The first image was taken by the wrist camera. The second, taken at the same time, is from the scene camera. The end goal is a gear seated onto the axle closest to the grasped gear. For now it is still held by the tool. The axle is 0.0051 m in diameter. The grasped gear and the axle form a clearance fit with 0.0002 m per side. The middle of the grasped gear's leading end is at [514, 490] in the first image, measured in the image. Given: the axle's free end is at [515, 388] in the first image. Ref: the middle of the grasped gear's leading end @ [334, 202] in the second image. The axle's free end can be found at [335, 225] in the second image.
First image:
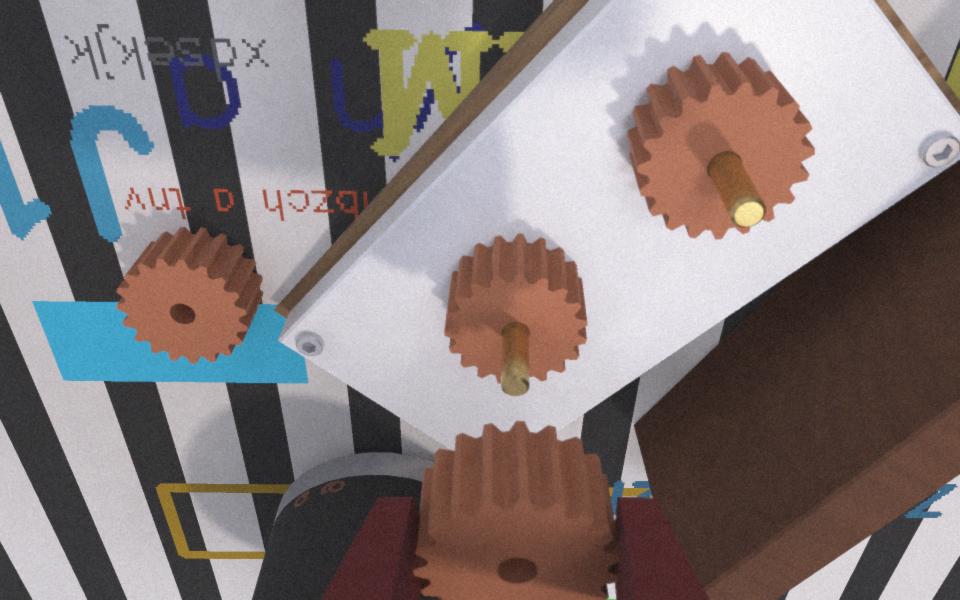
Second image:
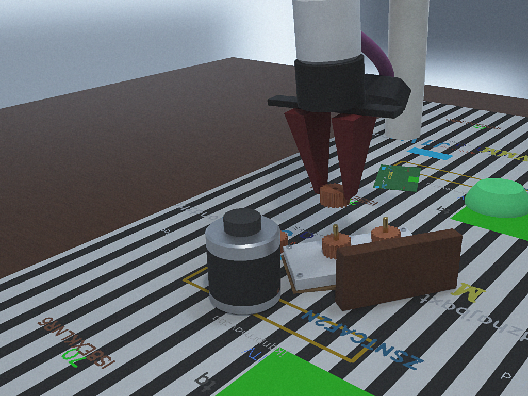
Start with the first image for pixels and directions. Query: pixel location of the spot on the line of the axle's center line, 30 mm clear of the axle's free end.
[514, 535]
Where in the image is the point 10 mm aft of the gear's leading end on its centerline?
[516, 545]
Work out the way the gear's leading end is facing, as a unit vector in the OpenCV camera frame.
[0.01, -0.54, 0.84]
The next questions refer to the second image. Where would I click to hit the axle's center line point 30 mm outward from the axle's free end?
[333, 195]
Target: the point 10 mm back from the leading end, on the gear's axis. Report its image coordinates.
[335, 192]
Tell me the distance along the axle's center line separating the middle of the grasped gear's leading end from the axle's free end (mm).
22.8 mm
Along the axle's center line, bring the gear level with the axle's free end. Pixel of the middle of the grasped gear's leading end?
[336, 224]
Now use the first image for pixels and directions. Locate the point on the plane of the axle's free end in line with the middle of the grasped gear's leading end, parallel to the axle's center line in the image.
[515, 384]
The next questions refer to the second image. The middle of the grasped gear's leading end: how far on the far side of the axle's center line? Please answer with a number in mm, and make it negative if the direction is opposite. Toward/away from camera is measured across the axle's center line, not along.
0.8
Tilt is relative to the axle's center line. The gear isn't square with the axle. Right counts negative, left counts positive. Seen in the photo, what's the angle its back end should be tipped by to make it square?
4°
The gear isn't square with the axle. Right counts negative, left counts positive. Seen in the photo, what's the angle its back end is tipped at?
-4°
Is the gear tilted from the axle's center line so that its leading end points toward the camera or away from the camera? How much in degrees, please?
Toward, 2°
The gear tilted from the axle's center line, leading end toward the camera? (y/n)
Yes
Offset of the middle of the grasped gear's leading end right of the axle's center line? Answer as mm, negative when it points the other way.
0.5
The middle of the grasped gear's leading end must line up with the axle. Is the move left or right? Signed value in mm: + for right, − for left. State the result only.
-0.5
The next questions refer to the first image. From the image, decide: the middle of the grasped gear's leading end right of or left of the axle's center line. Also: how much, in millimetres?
0.0 mm
